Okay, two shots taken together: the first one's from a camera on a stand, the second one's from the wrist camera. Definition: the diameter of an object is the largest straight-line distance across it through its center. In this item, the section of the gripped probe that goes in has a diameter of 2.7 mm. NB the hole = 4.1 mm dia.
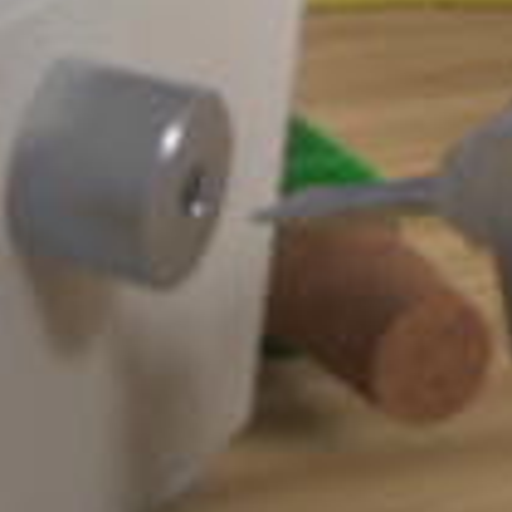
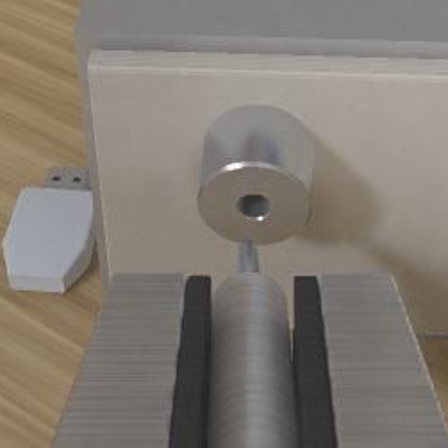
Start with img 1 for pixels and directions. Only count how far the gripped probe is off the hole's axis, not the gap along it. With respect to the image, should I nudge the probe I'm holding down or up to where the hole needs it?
up
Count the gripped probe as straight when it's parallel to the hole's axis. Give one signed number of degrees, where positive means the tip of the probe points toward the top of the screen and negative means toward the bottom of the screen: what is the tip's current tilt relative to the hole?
-20
